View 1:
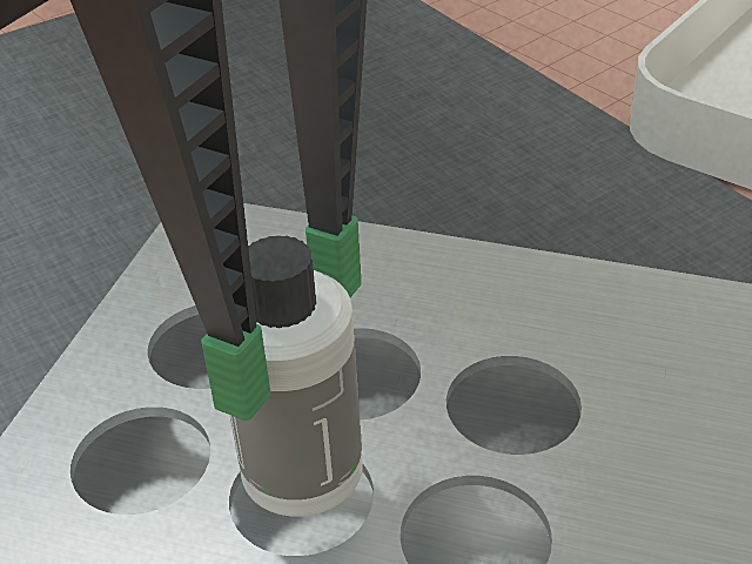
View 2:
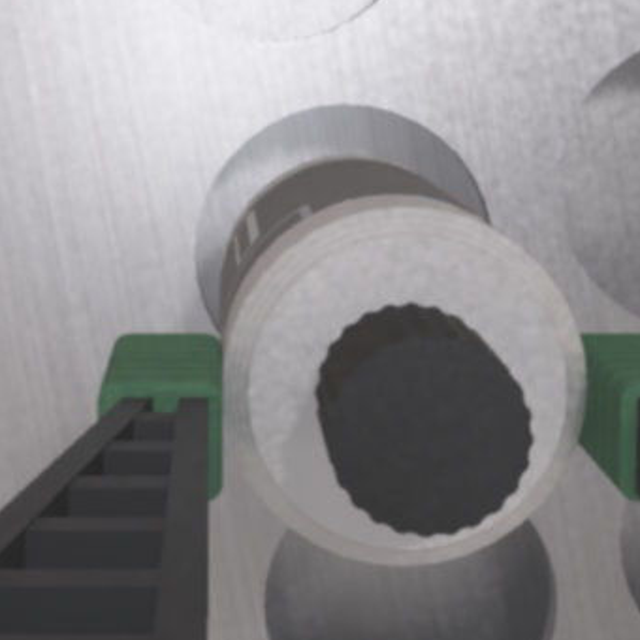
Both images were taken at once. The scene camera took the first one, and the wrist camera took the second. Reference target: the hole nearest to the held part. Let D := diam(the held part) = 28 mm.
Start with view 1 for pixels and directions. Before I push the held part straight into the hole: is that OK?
Yes. It's lined up and straight, so push it straight in.
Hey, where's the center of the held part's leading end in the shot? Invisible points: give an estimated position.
(302, 472)
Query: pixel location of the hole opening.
(301, 494)
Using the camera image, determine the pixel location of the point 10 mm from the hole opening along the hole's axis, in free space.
(297, 467)
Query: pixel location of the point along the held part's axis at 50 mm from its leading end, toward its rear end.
(282, 312)
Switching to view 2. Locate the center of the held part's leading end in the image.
(347, 280)
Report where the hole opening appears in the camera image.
(344, 253)
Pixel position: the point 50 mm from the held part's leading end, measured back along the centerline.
(404, 387)
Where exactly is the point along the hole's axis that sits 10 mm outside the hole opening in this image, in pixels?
(352, 266)
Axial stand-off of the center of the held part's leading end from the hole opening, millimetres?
9.6 mm
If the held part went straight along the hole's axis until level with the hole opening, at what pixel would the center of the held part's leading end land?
(340, 266)
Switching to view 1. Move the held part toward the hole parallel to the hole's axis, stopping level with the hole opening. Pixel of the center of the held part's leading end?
(306, 498)
